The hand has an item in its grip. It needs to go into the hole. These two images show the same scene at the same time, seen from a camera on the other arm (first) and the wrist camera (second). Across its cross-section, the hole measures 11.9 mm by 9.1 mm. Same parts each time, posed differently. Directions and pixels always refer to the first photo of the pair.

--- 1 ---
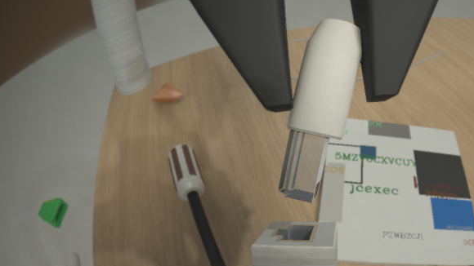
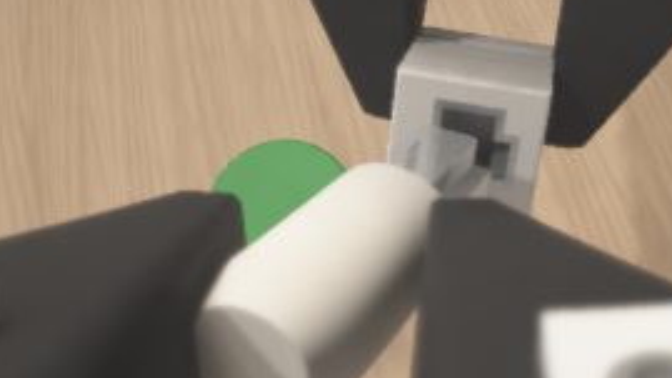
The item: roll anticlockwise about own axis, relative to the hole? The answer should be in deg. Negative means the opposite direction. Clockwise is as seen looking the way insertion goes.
-1
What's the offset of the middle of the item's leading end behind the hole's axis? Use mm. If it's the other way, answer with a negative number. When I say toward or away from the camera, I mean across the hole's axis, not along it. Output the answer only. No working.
-1.6
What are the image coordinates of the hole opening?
(298, 232)
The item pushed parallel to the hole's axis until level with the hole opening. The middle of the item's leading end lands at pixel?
(303, 234)

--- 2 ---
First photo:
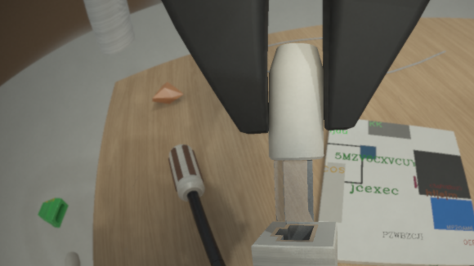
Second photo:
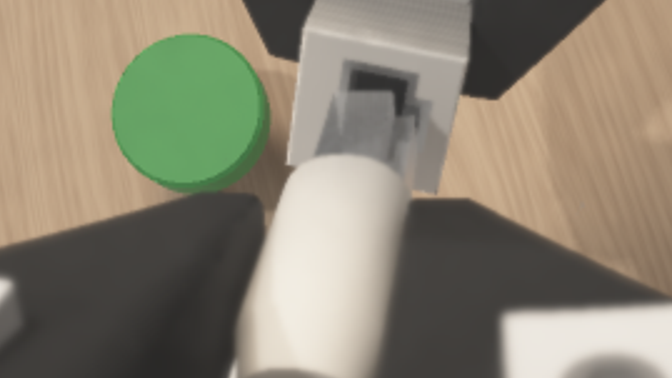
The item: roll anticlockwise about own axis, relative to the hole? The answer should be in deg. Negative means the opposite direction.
14
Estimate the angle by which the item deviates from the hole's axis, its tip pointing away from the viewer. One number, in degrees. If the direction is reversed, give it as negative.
0
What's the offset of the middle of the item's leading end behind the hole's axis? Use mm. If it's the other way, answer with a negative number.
-0.1
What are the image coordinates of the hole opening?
(298, 232)
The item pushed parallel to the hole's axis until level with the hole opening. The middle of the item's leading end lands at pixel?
(298, 232)

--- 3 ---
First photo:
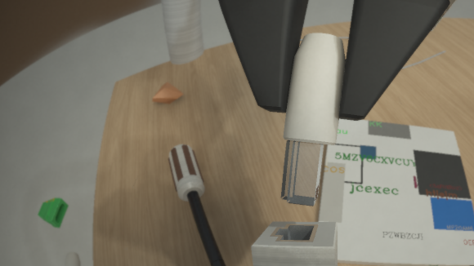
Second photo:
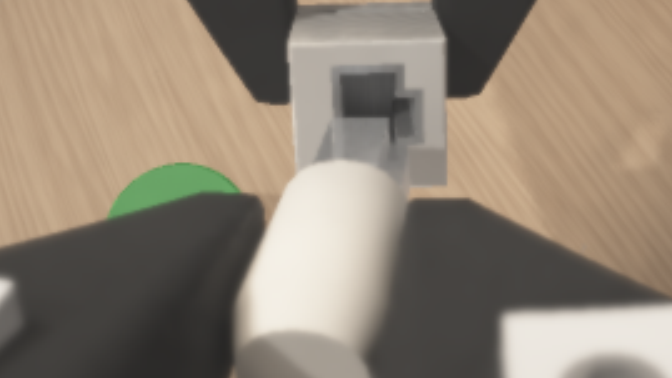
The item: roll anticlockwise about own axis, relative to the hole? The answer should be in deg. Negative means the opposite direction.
1
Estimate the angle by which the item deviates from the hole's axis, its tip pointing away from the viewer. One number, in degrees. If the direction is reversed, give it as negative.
0
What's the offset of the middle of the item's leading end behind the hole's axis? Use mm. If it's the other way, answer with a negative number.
2.5
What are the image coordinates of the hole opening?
(298, 232)
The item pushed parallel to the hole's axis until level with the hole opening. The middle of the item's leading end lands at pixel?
(304, 229)
